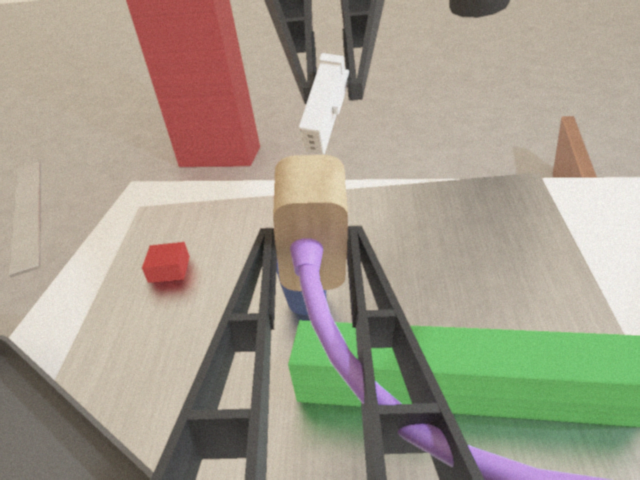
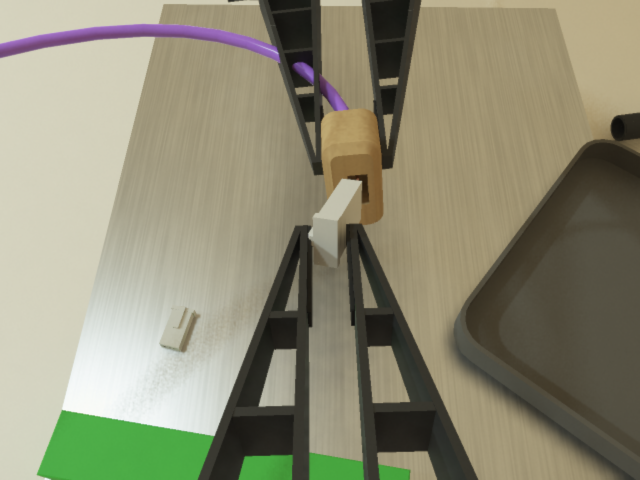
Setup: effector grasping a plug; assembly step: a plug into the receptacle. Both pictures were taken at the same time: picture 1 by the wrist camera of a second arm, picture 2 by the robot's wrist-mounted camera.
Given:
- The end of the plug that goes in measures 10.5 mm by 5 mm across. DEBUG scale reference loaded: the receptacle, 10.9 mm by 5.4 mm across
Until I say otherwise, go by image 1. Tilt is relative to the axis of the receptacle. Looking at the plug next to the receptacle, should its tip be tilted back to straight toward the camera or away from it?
Its tip should be tilted back toward the camera.
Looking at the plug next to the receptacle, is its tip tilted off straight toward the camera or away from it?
Its tip is tilted off away from the camera.
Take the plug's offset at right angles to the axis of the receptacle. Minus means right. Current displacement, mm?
-2 mm
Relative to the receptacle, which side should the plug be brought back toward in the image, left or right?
Left
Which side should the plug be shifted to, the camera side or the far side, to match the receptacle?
The far side, 7 mm.
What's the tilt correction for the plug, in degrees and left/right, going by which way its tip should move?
16° right
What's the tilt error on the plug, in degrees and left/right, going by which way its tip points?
16° left
